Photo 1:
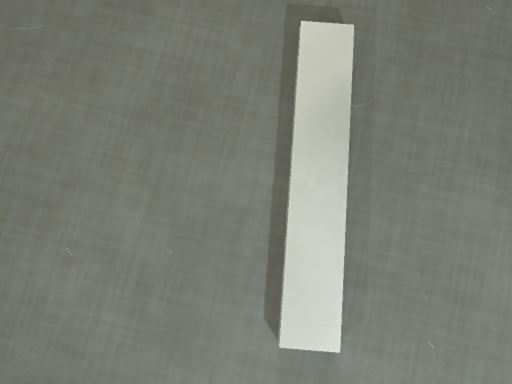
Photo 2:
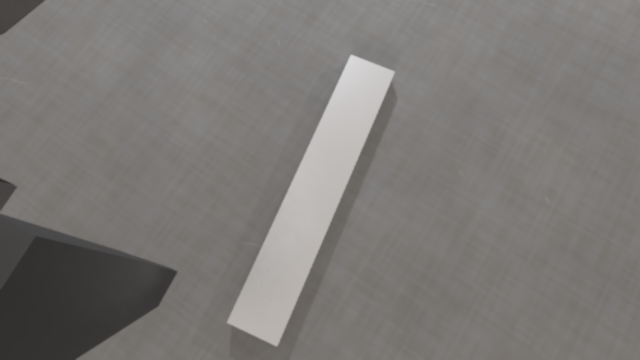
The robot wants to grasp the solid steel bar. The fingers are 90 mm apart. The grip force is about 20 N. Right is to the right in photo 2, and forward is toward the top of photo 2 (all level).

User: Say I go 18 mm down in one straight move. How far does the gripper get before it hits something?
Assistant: All the way
